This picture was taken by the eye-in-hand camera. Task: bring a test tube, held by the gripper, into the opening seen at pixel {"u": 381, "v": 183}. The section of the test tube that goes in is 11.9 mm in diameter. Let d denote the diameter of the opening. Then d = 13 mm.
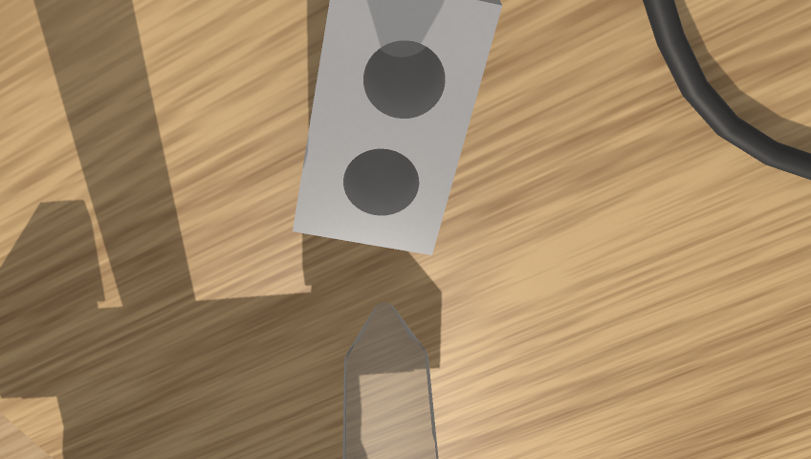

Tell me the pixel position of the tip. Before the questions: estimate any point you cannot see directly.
(384, 309)
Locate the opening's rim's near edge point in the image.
(381, 148)
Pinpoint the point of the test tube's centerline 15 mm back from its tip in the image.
(387, 387)
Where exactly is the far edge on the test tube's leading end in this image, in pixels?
(384, 316)
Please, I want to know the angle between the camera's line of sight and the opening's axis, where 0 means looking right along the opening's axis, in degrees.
28
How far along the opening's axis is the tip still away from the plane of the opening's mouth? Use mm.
23 mm
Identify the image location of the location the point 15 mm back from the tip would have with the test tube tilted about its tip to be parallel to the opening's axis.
(383, 378)
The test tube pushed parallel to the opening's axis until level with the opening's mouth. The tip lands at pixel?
(385, 227)
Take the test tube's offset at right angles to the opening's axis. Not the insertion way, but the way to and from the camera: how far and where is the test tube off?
9 mm too far from the camera
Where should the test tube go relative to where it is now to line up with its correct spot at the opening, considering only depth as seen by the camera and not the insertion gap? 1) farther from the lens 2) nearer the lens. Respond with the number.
2
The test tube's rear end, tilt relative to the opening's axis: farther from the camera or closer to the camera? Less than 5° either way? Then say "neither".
Farther
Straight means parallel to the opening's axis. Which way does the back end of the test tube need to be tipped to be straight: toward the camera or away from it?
The back end needs to be tipped toward the camera.
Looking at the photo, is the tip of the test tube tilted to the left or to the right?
To the left.
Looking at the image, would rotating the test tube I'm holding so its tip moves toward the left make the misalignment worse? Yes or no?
Yes
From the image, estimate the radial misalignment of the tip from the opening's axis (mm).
9
